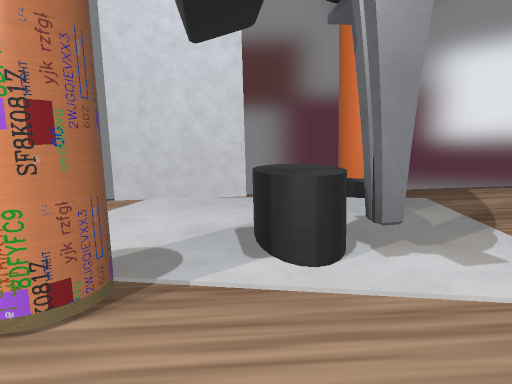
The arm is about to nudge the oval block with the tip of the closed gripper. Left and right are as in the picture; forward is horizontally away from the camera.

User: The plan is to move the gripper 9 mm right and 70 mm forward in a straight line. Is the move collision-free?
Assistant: Yes
